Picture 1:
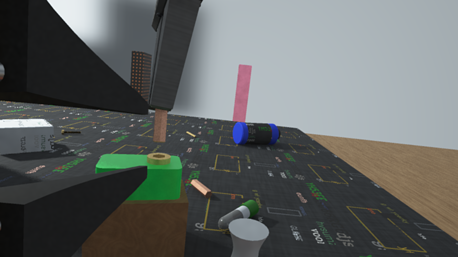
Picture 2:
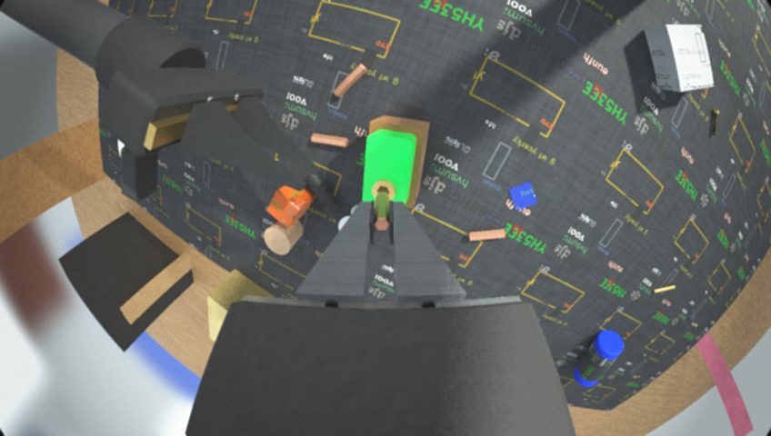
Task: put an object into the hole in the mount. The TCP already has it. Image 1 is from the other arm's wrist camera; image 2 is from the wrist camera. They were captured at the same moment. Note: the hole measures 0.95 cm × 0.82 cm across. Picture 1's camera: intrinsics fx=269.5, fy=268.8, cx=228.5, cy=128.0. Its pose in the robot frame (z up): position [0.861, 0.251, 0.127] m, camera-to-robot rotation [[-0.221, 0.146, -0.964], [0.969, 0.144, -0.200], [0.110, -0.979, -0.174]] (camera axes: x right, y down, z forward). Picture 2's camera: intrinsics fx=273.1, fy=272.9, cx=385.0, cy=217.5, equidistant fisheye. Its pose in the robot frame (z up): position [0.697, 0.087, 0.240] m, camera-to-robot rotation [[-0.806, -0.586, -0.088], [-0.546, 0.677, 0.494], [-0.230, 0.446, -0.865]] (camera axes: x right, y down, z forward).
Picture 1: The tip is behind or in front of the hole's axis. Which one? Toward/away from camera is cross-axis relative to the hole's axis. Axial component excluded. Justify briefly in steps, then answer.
Picture 1: tip at (158, 142), hole at (159, 156)
Picture 2: tip at (382, 196), hole at (383, 191)
Let g be the gap along the axis, d the offset away from picture 1's camera, and s the offset to the right in picture 1
s ≈ -0.7 mm
In picture 1 it looks 9.7 mm out along the axis: 0.96 g + 0.29 d = 9.7
In picture 2 it looks 1.4 mm across the axis (right is positive): 0.92 d + 0.39 s = 1.4
Solving: g = 9.6 mm, d = 1.8 mm
=> behind
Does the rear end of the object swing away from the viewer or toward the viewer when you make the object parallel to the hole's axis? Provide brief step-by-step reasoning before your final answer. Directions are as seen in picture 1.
If it were straight, the object would be seen about 76° from end-on
It's seen about 89° from end-on
Its rear end leans 89 - 76 = 13° away from the viewer, so its tip points toward the viewer
=> toward
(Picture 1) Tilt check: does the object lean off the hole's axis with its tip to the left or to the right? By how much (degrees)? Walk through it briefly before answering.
Tip at (158, 142)
20 mm back along its center line: (161, 114)
If it were straight, that would be at (160, 114)
The difference has a component of 0.3 px to the right
At about 1.48 px/mm, that's 0.3 / 1.48 = 0.2 mm
Its rear end leans asin(0.2 / 20) = 1° that way, so its tip points to the left
=> 1° left
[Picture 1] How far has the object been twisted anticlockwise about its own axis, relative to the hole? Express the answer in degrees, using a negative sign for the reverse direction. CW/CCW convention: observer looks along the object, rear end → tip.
6
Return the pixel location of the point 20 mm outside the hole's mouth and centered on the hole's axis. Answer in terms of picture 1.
(160, 128)
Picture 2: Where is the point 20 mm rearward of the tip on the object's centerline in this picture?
(382, 211)
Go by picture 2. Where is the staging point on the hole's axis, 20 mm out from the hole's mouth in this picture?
(375, 203)
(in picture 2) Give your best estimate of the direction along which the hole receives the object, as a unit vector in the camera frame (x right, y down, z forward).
[0.23, -0.45, 0.86]
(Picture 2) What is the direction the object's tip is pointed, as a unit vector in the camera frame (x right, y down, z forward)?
[0.00, -0.49, 0.87]
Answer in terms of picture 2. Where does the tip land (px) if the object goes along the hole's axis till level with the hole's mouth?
(385, 191)
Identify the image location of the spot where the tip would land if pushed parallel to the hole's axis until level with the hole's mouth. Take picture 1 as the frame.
(158, 155)
